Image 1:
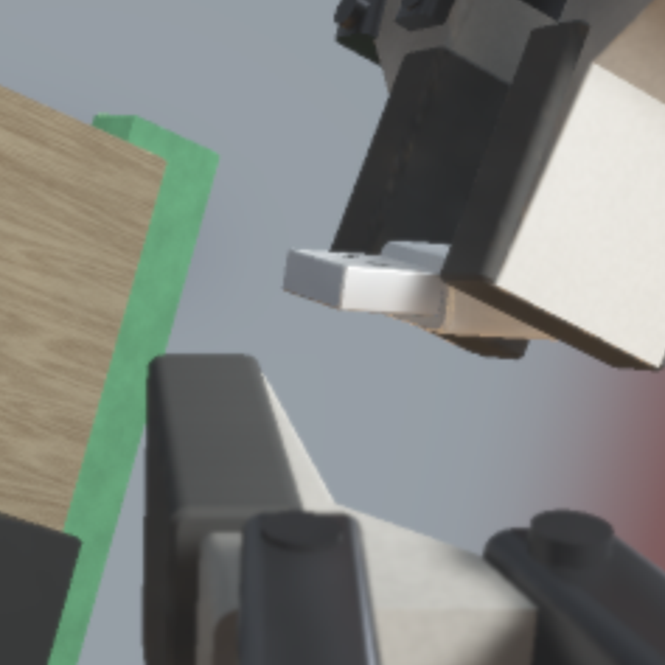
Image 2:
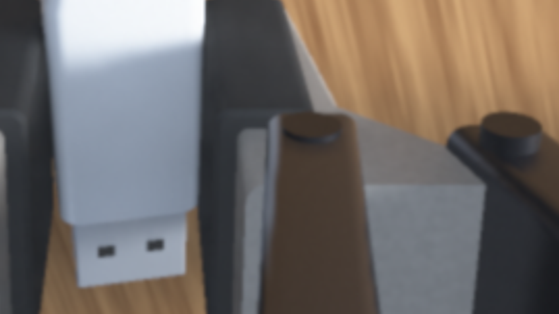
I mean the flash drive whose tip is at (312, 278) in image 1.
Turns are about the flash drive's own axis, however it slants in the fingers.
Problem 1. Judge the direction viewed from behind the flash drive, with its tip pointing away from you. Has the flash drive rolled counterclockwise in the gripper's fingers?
Yes

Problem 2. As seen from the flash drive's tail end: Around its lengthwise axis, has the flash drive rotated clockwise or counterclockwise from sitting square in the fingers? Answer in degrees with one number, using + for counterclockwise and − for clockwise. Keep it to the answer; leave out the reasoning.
8.8

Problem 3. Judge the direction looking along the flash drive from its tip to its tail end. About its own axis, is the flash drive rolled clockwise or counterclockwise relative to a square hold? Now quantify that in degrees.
8.8° clockwise

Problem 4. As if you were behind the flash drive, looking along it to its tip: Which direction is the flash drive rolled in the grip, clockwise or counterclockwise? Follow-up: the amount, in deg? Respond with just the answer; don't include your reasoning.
8.8° counterclockwise
